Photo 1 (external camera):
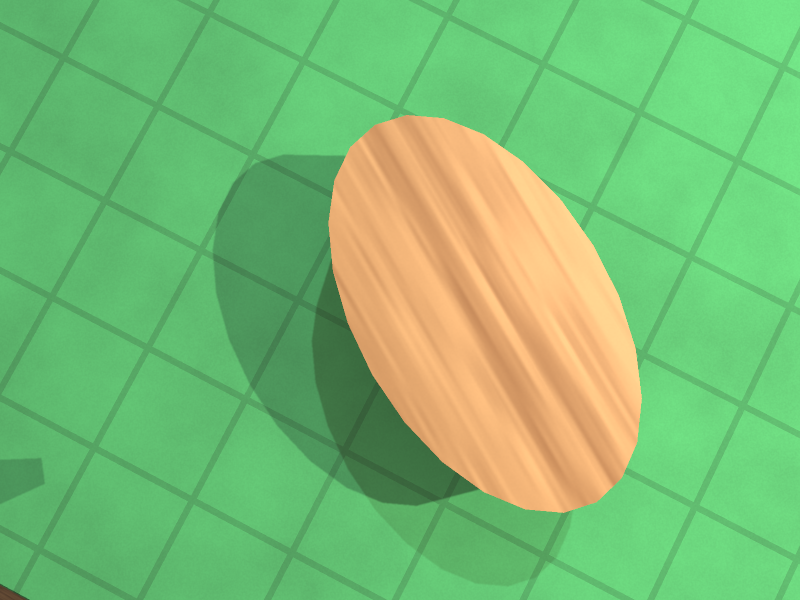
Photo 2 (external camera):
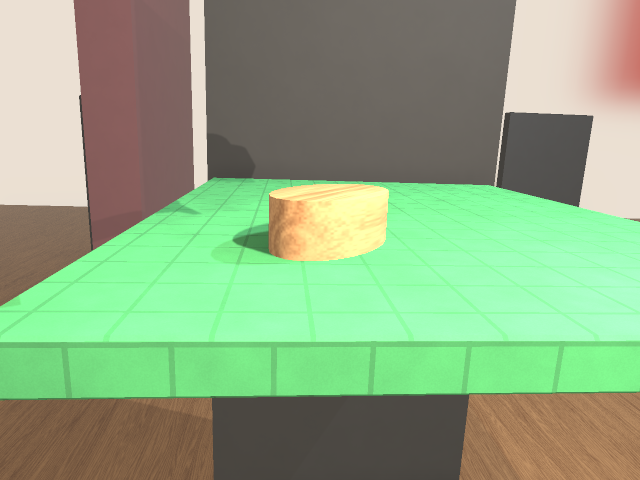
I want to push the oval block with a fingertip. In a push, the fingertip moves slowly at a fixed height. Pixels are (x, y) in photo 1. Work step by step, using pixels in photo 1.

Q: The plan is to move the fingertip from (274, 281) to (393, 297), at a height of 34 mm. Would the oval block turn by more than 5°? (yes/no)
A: Center of mass: (474, 312)
Looking along the push, its line passes 1 mm left of the center of mass.
That leaves almost no lever to turn it.
Answer: no
